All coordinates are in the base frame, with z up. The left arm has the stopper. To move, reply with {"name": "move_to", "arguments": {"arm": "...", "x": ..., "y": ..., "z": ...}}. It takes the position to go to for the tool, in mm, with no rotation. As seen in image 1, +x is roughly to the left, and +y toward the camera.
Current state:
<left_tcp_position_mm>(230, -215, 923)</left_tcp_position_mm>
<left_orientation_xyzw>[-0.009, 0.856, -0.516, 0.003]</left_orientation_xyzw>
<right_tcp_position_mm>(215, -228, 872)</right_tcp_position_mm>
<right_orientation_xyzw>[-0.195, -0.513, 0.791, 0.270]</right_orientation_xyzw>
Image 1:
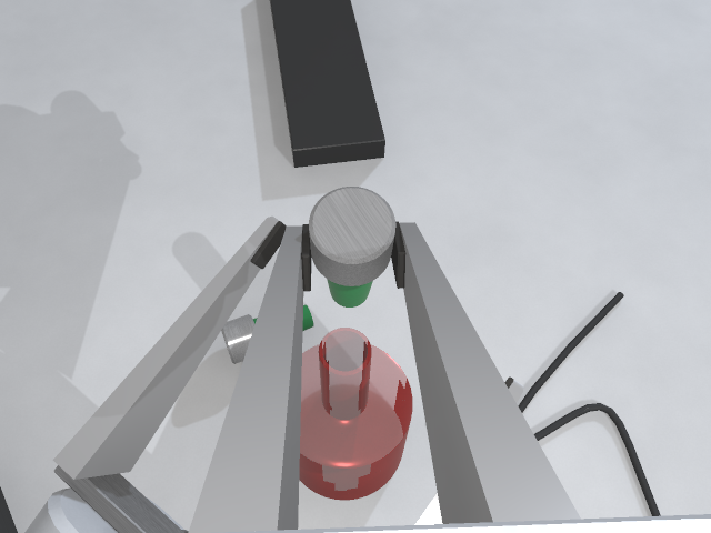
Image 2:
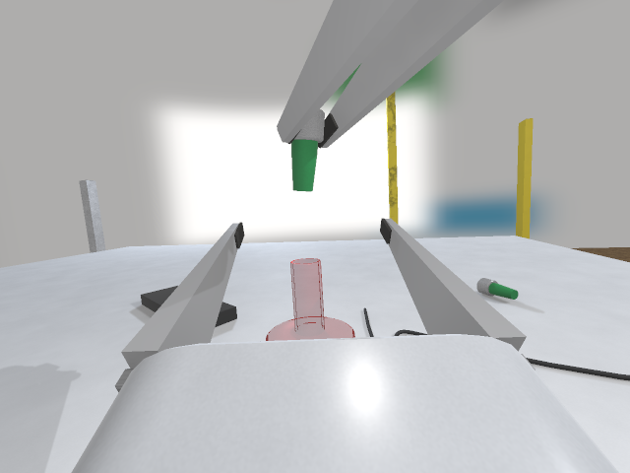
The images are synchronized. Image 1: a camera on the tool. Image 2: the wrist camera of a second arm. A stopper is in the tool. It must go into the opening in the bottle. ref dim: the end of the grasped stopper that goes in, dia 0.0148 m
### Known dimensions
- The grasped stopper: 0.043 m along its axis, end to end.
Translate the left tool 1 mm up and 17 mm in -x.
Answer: {"name": "move_to", "arguments": {"arm": "left", "x": 213, "y": -215, "z": 924}}
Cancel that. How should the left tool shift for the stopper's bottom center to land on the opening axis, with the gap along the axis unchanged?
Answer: {"name": "move_to", "arguments": {"arm": "left", "x": 231, "y": -215, "z": 923}}
